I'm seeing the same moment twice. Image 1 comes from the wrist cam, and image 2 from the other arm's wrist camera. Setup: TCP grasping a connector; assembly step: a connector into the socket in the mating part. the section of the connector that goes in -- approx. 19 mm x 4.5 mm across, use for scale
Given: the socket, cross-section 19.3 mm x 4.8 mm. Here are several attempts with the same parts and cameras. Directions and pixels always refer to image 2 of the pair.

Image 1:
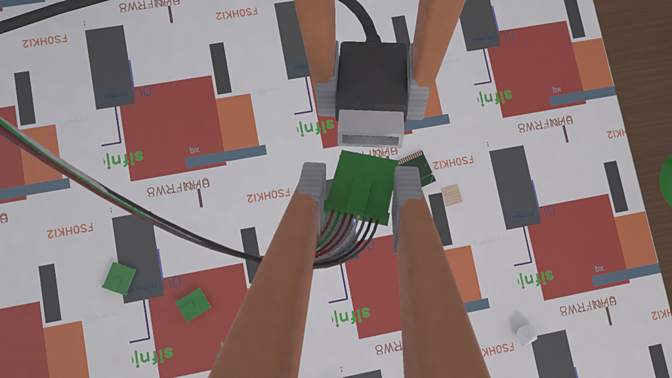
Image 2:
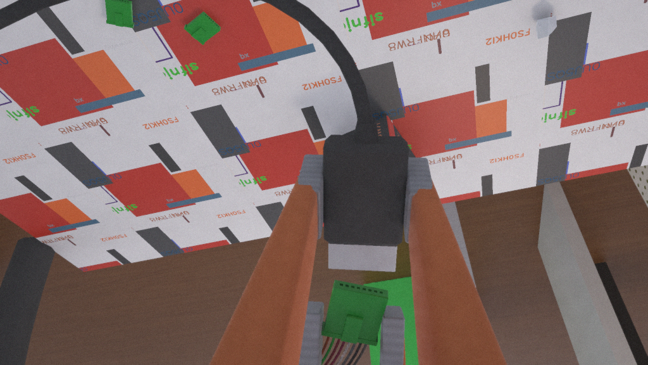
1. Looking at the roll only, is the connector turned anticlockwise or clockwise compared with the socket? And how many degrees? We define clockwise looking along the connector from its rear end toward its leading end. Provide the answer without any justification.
0°
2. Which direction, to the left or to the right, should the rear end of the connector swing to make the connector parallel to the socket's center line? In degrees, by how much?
10° right
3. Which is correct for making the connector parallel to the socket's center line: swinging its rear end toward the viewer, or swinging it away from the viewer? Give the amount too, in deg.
1° toward
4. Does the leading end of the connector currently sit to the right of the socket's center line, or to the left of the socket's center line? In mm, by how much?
0 mm
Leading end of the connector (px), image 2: (361, 288)
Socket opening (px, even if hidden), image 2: (361, 263)
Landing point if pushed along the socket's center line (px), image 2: (362, 266)

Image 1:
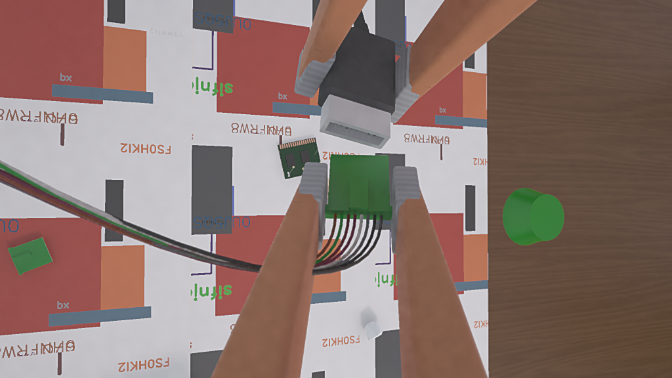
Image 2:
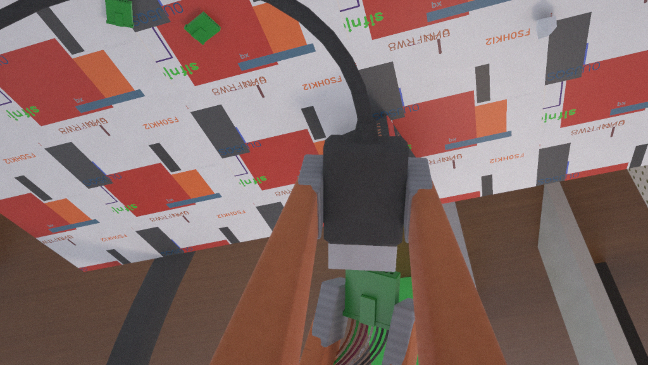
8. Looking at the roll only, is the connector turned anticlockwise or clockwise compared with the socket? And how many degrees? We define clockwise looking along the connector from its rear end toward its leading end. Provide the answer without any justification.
22° anticlockwise
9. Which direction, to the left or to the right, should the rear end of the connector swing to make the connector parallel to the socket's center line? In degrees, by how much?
0°
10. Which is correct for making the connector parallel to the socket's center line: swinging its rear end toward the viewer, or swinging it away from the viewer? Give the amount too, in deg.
4° away
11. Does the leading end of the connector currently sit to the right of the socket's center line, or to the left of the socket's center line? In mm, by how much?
4 mm right
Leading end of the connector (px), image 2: (372, 268)
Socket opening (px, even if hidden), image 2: (361, 263)
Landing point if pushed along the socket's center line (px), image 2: (373, 255)

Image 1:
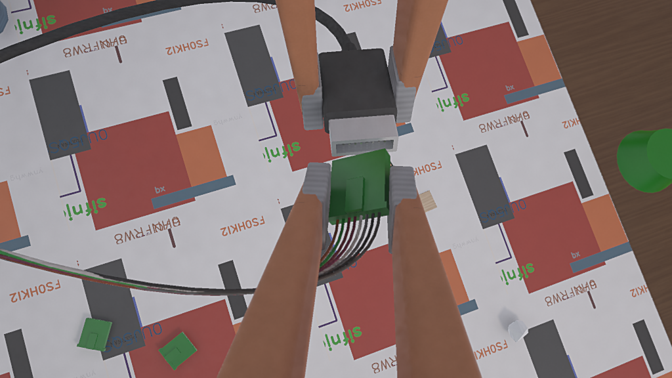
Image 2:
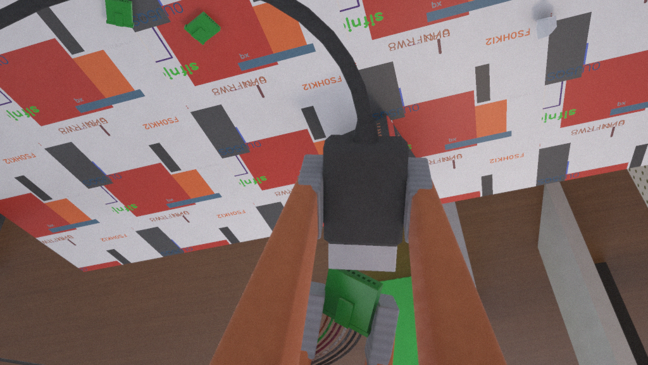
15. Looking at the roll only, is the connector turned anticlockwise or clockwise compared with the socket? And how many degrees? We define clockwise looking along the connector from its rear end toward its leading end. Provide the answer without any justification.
26° anticlockwise
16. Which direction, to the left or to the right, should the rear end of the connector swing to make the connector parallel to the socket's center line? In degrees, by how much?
9° right
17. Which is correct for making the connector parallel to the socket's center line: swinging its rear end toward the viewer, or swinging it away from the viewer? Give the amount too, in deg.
4° toward
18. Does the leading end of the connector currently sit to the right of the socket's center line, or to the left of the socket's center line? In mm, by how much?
2 mm left
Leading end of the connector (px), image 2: (356, 274)
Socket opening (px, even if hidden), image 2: (361, 263)
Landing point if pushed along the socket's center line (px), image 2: (356, 263)

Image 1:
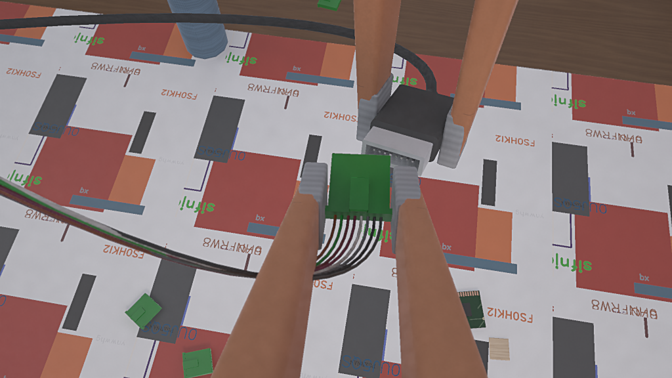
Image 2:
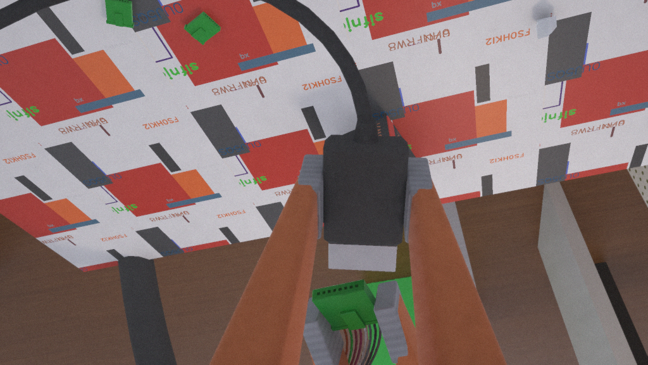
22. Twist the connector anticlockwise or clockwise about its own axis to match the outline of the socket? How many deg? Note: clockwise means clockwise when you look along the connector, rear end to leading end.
0°
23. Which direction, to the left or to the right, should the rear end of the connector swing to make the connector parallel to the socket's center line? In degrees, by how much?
21° left
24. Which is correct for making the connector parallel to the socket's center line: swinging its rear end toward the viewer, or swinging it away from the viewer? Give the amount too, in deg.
20° toward
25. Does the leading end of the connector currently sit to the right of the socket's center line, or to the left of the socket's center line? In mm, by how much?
8 mm left
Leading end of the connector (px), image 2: (337, 289)
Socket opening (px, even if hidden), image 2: (361, 263)
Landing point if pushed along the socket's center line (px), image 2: (337, 267)
